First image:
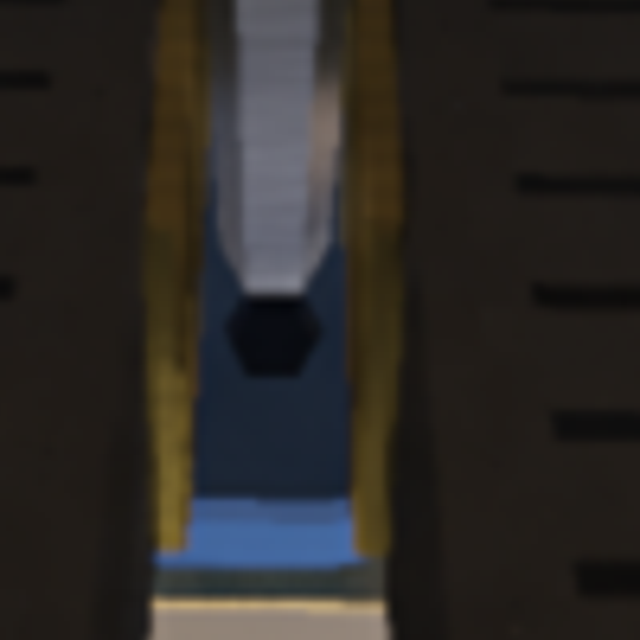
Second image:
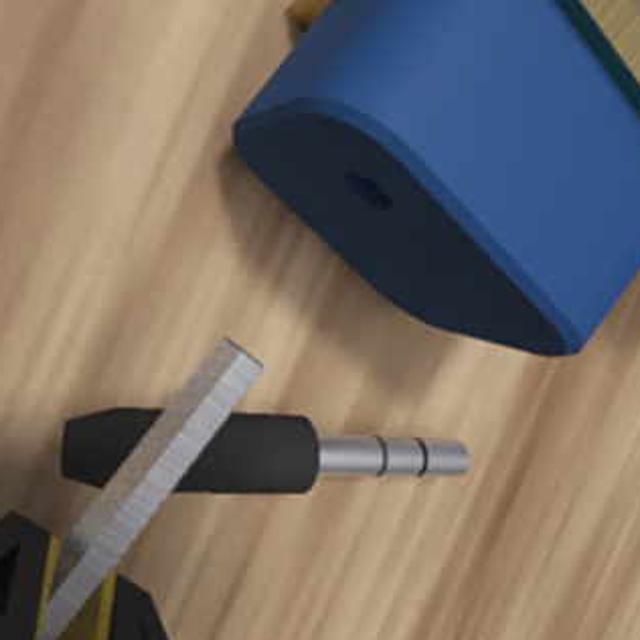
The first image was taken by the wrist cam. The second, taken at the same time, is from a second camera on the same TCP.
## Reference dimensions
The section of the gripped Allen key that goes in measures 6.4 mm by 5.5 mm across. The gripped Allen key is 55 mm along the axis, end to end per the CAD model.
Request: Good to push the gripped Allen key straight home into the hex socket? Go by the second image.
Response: Yes. It's lined up and straight, so guide it straight in.
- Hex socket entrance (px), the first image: (273, 329)
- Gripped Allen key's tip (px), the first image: (274, 242)
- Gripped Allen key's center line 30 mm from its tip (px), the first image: (276, 70)
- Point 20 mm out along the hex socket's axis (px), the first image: (274, 253)
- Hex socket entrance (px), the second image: (367, 191)
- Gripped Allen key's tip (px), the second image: (244, 351)
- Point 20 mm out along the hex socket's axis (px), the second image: (257, 334)
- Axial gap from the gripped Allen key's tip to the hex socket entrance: 2.24 cm
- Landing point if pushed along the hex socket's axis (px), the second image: (367, 191)
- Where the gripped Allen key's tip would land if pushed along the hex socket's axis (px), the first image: (273, 330)
